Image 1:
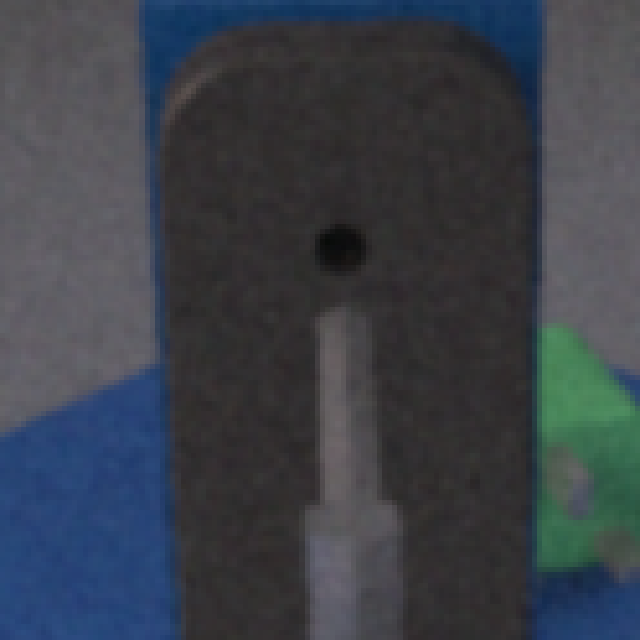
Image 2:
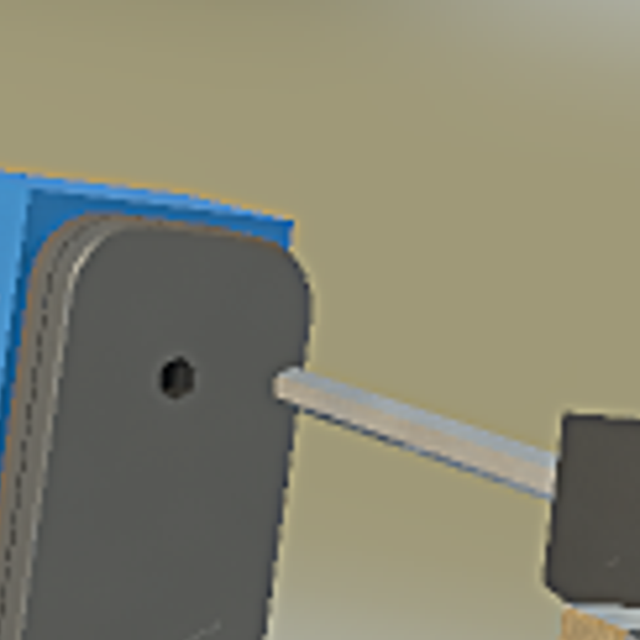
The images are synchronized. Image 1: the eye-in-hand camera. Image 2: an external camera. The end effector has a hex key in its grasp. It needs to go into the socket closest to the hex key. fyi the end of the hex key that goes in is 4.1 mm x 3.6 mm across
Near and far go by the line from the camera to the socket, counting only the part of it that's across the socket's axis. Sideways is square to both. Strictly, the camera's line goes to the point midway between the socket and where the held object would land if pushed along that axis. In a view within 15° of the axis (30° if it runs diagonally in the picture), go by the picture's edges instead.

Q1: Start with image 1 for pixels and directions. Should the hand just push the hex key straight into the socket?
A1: Not yet. Shift the hex key 3.2 mm away from the camera. Then slide it straight in.
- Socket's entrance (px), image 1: (340, 249)
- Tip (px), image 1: (343, 329)
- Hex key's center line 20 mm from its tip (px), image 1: (349, 459)
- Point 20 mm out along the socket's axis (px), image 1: (344, 355)
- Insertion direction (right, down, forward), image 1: [-0.02, -0.39, 0.92]
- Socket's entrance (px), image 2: (177, 378)
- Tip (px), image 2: (289, 386)
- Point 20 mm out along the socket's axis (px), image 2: (272, 414)
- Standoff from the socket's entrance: 22.5 mm
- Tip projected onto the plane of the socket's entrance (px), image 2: (181, 348)
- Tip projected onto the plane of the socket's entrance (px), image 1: (338, 211)
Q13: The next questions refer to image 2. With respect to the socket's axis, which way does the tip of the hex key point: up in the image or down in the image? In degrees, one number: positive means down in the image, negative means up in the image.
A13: 0.0
